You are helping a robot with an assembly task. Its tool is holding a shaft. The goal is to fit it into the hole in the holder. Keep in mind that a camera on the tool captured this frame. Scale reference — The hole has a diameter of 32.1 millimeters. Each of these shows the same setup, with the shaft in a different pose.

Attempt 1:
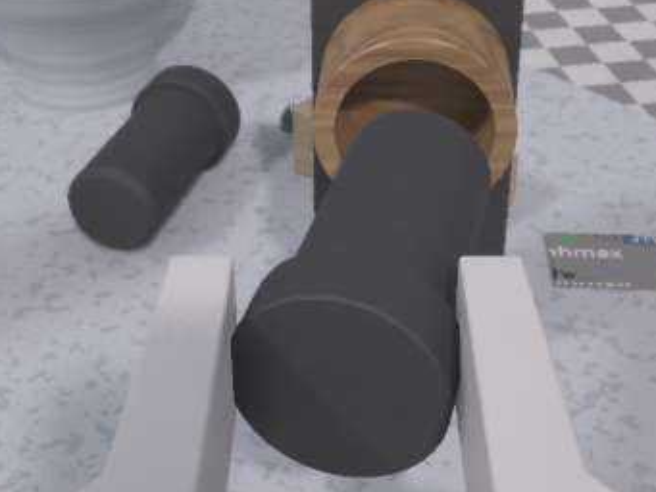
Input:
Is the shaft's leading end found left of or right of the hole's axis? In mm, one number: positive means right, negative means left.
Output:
1.1
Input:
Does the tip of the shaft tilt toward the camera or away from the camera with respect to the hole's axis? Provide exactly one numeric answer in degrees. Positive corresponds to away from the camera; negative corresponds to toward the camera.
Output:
0.0
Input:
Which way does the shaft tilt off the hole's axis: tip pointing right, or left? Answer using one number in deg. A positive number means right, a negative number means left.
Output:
11.2
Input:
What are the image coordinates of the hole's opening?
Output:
(414, 132)

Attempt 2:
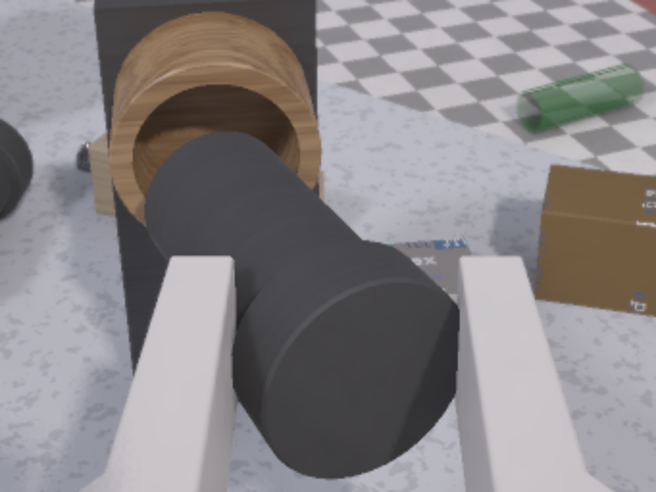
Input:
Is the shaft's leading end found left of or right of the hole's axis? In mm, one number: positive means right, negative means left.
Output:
-1.5
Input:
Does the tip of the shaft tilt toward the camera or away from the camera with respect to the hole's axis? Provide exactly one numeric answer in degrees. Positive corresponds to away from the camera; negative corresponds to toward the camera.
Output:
2.2
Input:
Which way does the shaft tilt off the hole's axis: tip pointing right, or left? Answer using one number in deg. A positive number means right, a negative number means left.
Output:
-18.9
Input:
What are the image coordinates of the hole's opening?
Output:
(217, 159)

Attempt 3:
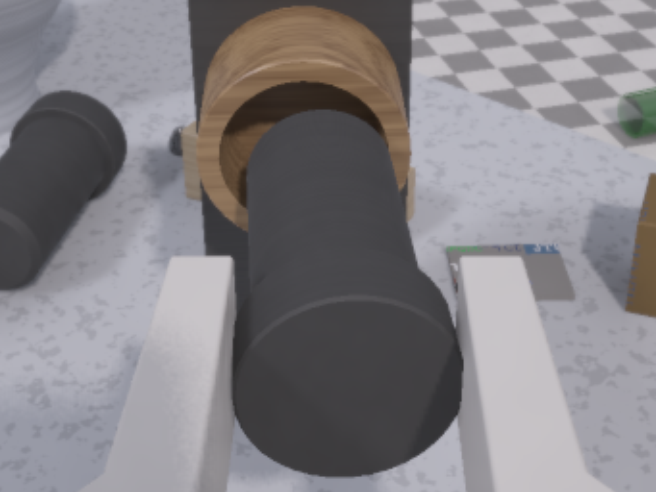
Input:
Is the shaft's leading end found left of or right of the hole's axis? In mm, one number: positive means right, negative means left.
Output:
2.7
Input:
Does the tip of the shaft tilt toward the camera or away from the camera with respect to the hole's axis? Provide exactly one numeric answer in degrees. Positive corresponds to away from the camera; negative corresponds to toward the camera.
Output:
0.2
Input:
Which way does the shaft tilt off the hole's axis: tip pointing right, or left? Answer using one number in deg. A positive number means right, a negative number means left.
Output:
-2.7
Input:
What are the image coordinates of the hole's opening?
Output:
(304, 157)

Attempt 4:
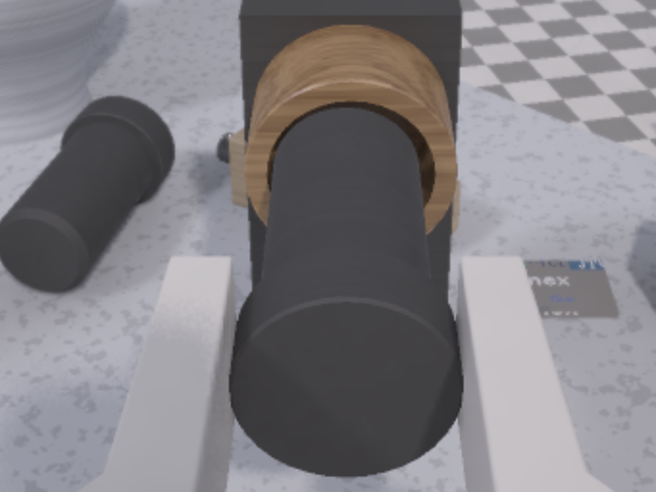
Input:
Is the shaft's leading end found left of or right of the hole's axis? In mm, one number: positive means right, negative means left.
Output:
-0.9
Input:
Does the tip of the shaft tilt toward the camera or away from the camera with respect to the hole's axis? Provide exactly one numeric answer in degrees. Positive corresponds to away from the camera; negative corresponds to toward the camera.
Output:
0.0
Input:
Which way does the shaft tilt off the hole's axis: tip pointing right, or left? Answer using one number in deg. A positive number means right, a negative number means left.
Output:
0.0
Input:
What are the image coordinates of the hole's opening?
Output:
(351, 175)

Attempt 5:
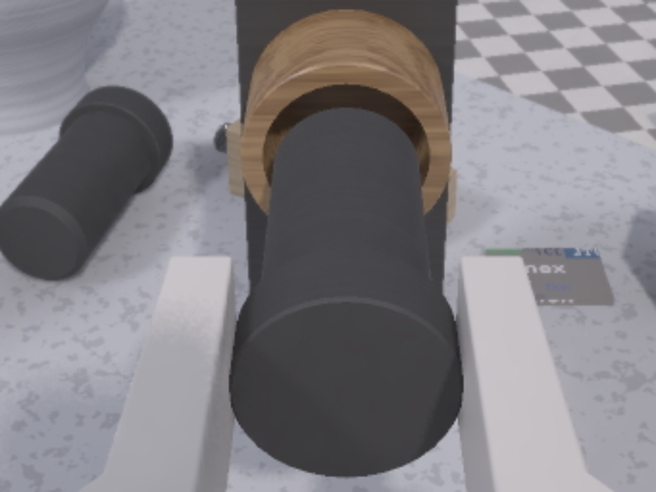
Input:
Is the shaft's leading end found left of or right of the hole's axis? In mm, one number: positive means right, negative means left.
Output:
0.0
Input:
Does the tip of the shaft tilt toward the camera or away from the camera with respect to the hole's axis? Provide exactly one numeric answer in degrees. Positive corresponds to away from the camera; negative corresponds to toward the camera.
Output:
0.0
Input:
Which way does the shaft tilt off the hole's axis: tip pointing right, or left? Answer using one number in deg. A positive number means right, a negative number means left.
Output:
0.0
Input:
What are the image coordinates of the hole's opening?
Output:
(346, 158)
